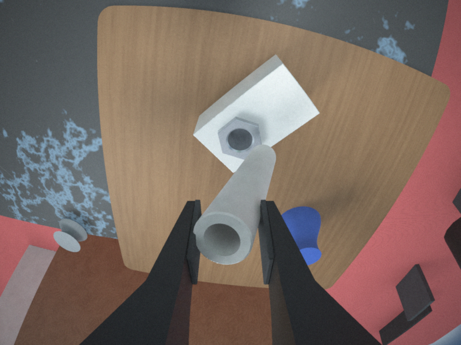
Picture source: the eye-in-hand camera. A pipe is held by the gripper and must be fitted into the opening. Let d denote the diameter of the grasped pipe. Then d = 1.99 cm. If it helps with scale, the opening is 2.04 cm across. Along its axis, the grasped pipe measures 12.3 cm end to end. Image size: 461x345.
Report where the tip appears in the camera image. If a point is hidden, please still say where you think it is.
(262, 157)
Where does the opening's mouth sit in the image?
(240, 140)
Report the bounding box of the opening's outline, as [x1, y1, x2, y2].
[227, 129, 252, 151]
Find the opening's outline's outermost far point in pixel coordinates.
(241, 151)
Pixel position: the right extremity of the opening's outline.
(252, 139)
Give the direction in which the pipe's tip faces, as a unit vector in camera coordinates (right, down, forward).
[0.22, -0.27, 0.94]
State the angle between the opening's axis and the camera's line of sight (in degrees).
29°
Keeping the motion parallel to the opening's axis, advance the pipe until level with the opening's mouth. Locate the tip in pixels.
(261, 143)
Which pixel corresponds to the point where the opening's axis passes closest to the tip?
(240, 153)
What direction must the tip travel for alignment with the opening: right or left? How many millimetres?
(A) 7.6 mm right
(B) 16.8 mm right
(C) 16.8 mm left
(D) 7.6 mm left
C
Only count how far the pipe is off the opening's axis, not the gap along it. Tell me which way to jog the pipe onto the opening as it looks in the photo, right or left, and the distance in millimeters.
Left, 16.8 millimeters
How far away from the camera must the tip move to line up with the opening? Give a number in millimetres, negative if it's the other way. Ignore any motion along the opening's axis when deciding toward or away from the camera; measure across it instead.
-4.6
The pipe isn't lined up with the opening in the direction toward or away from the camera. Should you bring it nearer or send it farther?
Nearer
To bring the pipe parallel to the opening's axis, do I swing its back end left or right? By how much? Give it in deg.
right, 9°
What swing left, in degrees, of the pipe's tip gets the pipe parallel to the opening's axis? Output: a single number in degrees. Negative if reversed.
9
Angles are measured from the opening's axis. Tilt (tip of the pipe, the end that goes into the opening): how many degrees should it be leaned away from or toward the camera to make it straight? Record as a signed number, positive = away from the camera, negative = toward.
-21°
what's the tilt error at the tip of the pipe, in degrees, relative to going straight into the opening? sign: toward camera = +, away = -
-21°
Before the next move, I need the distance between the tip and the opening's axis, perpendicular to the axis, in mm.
17.5 mm
